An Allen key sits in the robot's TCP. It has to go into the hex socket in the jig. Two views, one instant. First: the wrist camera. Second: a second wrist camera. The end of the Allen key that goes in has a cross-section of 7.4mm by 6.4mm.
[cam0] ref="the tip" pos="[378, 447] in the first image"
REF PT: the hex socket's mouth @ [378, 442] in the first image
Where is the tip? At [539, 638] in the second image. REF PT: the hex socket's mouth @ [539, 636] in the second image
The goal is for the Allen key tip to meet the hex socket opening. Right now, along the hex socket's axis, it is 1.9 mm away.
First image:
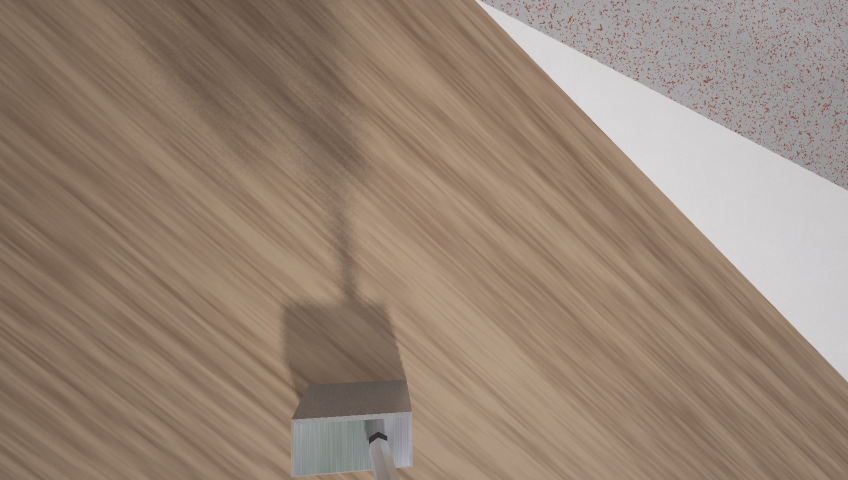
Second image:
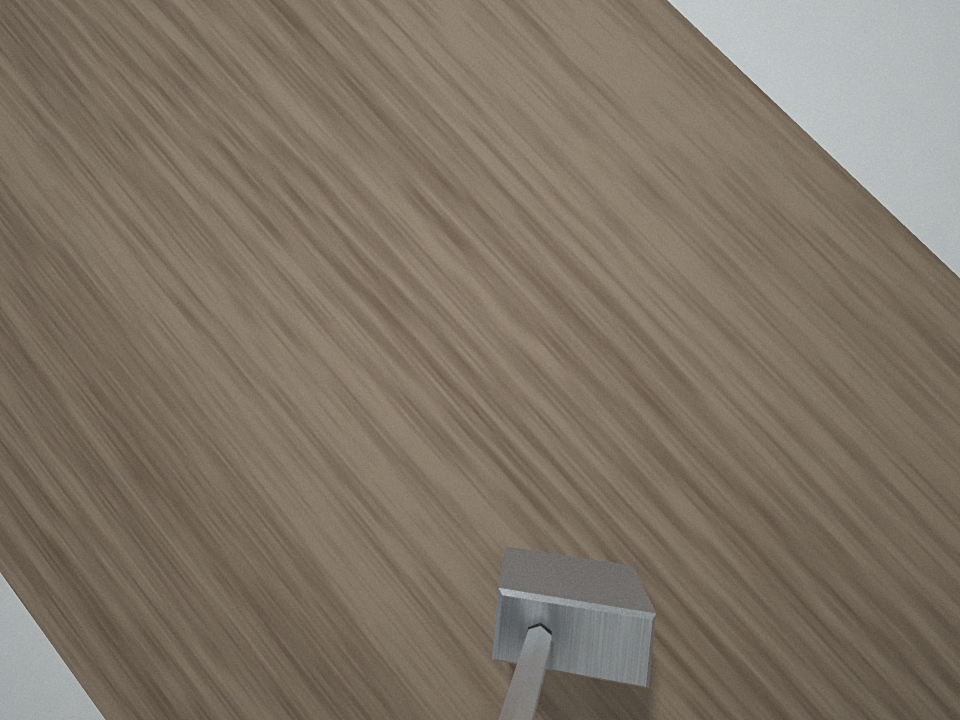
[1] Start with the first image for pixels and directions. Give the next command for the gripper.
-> Swing the Allen key's back end 10 deg left, pivoting on its tip. Shift the Allen key 0.6 mm towards the camera. Then guide it straight in.
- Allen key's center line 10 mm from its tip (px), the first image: [382, 464]
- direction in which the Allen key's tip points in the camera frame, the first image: [-0.29, 0.00, 0.96]
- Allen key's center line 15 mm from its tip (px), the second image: [529, 673]
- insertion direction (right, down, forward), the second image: [0.12, 0.01, 0.99]
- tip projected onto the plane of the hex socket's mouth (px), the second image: [539, 634]
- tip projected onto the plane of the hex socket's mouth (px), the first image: [378, 443]

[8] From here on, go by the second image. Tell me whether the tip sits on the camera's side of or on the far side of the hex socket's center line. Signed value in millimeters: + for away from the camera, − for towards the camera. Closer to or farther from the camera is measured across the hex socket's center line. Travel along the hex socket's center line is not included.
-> -0.6

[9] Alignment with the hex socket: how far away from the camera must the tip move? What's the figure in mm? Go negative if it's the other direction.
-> 0.6
